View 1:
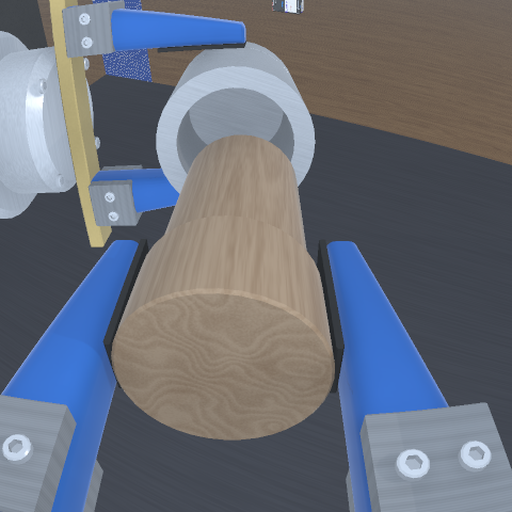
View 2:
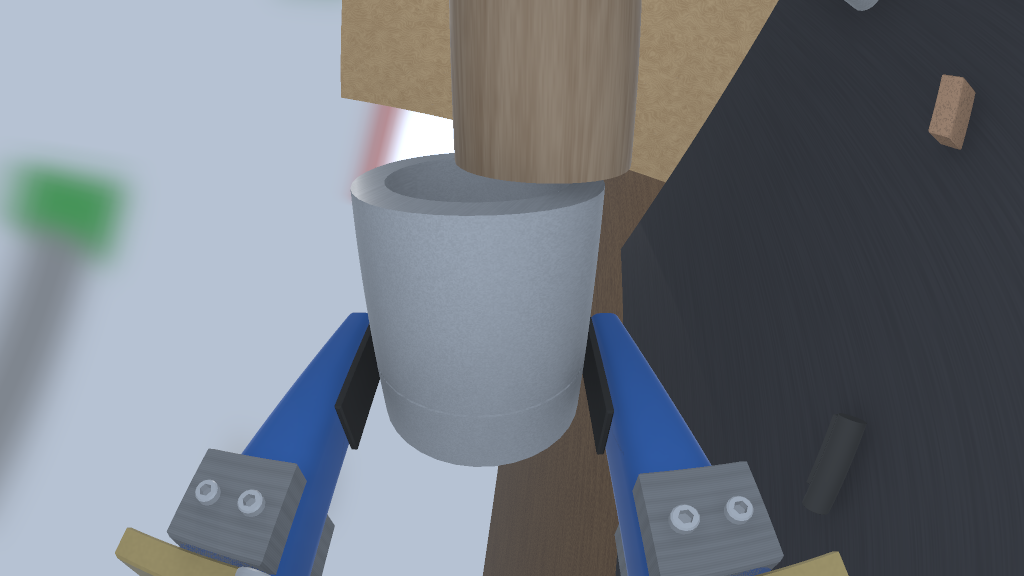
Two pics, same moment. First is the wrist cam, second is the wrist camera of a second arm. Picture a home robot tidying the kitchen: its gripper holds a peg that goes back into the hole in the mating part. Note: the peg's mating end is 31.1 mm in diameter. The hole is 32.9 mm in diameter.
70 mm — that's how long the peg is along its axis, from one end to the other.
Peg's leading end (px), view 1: (241, 187)
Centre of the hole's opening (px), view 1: (235, 145)
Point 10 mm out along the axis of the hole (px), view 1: (235, 158)
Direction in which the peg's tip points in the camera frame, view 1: [-0.01, -0.45, 0.89]
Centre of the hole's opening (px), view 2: (477, 175)
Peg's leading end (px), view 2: (543, 157)
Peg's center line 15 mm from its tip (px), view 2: (544, 73)
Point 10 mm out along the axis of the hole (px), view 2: (477, 119)
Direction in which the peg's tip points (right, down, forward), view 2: [0.00, 0.85, 0.53]
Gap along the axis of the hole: 3 mm
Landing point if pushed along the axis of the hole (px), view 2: (542, 174)
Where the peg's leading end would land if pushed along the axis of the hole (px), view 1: (241, 182)
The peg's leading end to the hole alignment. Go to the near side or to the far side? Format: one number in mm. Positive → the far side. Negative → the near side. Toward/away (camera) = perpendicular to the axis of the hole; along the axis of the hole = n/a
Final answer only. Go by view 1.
-11
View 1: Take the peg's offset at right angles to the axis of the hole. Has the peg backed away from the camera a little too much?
Yes
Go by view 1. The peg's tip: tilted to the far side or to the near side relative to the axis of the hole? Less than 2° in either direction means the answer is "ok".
ok
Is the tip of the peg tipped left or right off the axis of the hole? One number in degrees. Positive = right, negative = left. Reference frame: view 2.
1
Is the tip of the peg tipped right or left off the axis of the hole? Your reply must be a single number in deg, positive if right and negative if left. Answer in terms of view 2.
1
